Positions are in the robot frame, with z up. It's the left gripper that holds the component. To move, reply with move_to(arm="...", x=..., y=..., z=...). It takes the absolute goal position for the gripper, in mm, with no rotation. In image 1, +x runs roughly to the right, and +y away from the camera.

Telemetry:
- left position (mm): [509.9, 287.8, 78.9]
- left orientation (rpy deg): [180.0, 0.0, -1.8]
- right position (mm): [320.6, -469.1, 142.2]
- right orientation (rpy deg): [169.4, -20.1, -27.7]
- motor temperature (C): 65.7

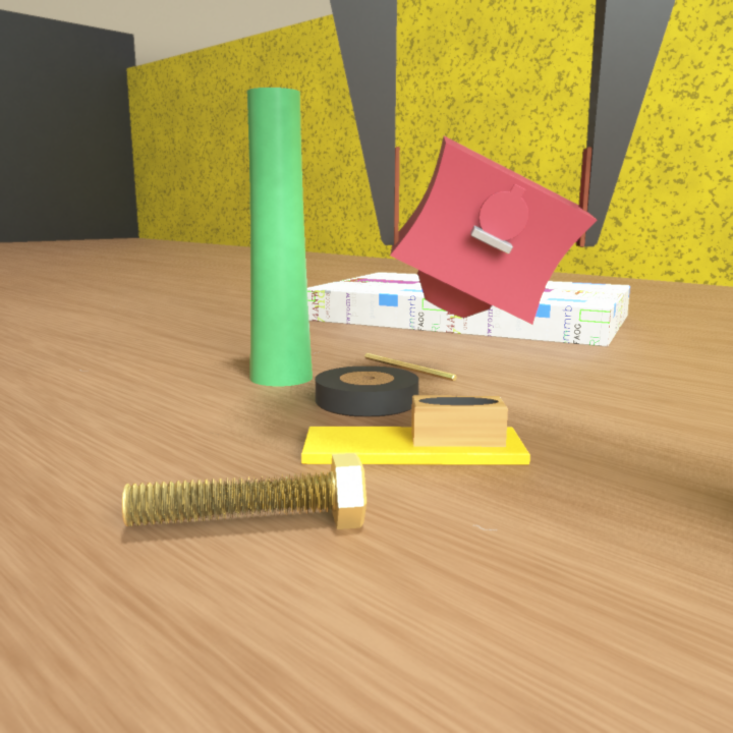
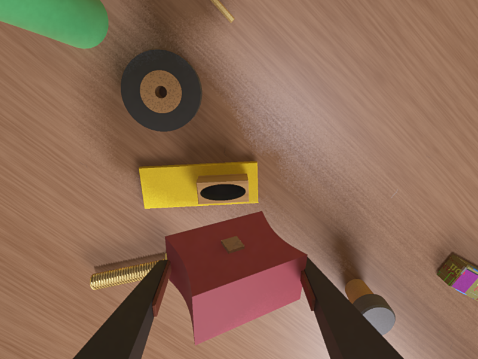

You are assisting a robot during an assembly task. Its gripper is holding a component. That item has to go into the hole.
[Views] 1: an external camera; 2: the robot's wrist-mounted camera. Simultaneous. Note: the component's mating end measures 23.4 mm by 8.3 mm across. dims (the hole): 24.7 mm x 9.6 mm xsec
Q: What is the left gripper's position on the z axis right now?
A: 78.9 mm
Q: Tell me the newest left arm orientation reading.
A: [180.0, 0.0, -1.8]
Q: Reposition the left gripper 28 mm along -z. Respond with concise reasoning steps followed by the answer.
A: Now at [509.9, 287.8, 78.9]
Move by [0.0, 0.0, -28.0]
x: 509.9 + 0.0 = 509.9
y: 287.8 + 0.0 = 287.8
z: 78.9 - 28.0 = 50.9
=> move_to(arm="left", x=509.9, y=287.8, z=50.9)
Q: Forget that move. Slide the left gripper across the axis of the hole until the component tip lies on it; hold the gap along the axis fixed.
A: move_to(arm="left", x=516.0, y=295.5, z=78.9)
